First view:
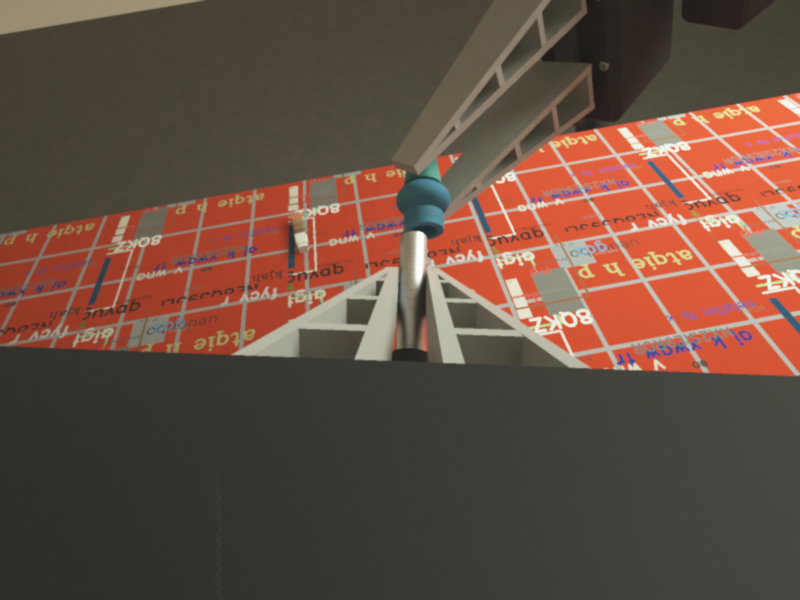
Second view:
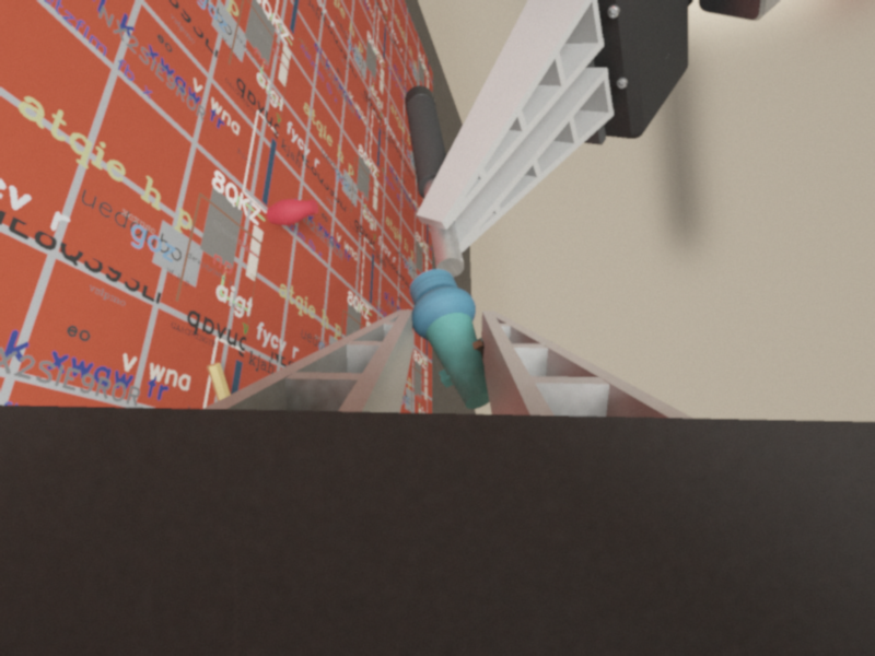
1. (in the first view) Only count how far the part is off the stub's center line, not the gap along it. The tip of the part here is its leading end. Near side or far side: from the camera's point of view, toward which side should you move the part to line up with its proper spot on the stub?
Near side
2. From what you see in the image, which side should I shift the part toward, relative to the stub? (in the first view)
The left
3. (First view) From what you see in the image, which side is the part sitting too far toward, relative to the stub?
The right
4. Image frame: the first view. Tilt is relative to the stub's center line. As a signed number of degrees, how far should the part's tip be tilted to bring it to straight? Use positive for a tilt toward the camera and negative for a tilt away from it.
+10°
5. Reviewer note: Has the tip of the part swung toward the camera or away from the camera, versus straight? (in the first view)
The tip has swung 10° away from the camera.
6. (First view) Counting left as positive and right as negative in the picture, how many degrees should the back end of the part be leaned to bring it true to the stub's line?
-3°
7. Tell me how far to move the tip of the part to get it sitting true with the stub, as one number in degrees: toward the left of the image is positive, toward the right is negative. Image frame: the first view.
3°
